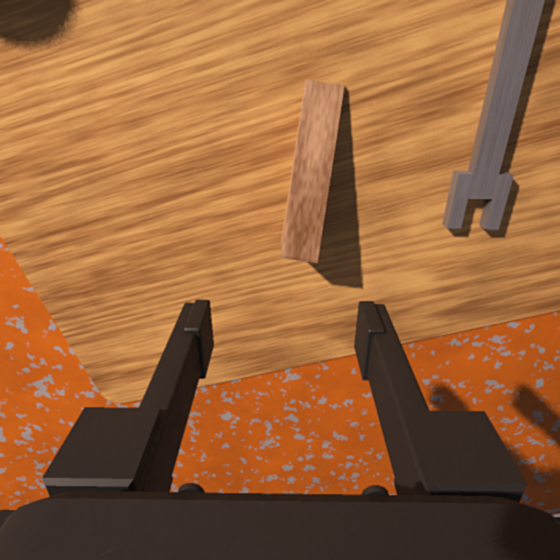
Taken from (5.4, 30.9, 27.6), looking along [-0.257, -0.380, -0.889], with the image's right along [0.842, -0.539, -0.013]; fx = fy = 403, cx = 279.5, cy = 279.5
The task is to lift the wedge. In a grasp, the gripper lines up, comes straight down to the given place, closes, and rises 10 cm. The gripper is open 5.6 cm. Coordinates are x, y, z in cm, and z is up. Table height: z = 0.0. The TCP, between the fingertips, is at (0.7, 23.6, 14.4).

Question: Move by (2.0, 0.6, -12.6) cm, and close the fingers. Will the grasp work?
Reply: Yes.

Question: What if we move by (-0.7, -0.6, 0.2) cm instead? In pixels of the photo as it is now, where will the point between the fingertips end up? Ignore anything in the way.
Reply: (276, 346)

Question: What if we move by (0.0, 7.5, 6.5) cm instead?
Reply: (54, 227)

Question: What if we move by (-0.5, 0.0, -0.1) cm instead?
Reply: (274, 328)

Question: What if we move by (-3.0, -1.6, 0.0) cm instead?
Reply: (244, 381)

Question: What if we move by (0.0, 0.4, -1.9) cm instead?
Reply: (279, 292)

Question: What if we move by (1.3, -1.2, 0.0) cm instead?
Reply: (327, 331)

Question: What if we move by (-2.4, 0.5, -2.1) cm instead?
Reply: (233, 314)

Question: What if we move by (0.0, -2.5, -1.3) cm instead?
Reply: (314, 348)
